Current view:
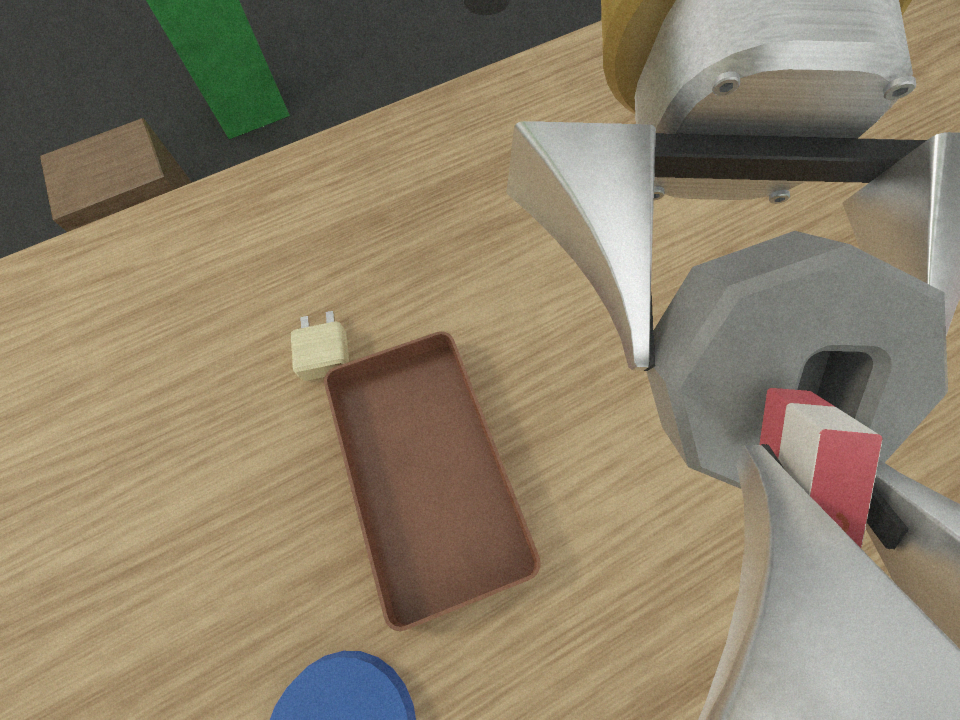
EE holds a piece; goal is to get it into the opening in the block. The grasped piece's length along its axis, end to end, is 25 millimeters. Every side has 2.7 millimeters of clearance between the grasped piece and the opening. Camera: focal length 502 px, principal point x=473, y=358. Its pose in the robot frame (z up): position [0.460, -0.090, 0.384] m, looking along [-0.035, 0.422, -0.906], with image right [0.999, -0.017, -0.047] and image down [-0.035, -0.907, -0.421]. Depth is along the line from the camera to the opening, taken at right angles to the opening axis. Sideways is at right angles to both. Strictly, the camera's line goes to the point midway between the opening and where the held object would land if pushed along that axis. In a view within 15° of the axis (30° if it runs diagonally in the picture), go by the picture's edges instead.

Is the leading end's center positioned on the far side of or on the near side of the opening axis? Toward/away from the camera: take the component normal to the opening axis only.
near side
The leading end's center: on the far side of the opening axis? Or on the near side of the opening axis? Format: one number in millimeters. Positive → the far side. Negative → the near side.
-7.1
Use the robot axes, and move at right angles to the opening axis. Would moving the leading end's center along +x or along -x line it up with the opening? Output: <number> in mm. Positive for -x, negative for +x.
-11.3
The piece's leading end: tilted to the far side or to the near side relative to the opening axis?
far side
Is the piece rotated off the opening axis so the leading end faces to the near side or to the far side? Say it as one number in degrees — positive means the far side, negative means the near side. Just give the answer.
18
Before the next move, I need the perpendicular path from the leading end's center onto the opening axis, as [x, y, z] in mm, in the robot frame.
[11.3, 1.6, 1.8]
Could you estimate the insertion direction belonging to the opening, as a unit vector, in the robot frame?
[0.00, 0.73, -0.68]
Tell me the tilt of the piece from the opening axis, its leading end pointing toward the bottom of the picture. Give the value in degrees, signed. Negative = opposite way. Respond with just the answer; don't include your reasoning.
0
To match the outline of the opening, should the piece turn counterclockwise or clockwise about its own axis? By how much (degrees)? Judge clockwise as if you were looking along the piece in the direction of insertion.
1 degree clockwise
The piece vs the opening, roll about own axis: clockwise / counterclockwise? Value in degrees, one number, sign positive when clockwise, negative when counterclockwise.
-1
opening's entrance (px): x=832, y=409
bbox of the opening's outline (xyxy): [783, 354, 885, 461]
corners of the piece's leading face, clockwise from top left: x=767, y=387, x=813, y=391, x=799, y=480, x=754, y=475
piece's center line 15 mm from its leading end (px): x=814, y=464
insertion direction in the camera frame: [0.02, -0.38, 0.93]
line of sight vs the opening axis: 43 degrees
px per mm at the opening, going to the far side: 4.3
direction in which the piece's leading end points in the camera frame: [0.26, -0.18, 0.95]
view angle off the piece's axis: 24 degrees
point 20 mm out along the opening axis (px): x=913, y=469
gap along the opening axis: 4.5 mm
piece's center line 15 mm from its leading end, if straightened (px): x=834, y=482
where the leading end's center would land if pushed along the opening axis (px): x=770, y=422
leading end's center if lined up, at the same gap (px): x=847, y=421
